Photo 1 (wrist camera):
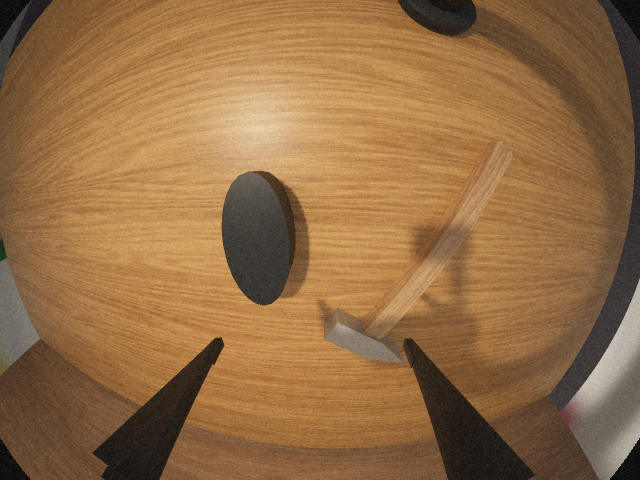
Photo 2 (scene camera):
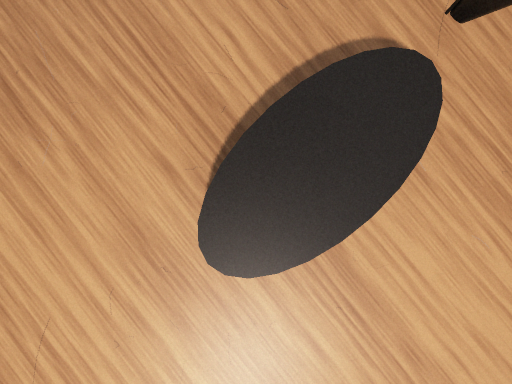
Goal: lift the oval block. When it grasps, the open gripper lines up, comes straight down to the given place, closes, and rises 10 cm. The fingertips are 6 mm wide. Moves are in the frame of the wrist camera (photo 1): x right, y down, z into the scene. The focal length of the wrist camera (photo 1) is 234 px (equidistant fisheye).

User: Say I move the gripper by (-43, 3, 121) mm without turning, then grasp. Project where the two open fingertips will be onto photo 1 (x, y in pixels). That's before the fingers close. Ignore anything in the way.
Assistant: (230, 293) and (318, 295)

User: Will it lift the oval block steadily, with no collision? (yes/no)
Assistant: no

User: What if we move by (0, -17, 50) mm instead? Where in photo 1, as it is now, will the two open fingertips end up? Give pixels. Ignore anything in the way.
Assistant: (248, 291) and (380, 289)

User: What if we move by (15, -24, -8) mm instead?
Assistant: (240, 305) and (442, 299)
